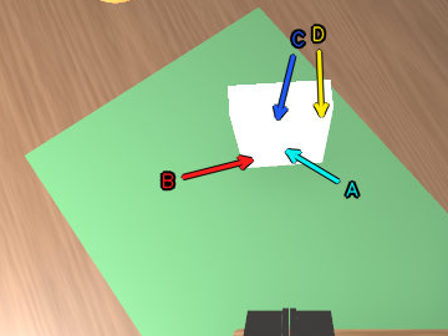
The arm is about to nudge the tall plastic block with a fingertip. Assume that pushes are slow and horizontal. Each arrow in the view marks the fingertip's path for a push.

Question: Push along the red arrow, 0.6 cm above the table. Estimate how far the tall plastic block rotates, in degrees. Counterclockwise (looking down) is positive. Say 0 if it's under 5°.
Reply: 0
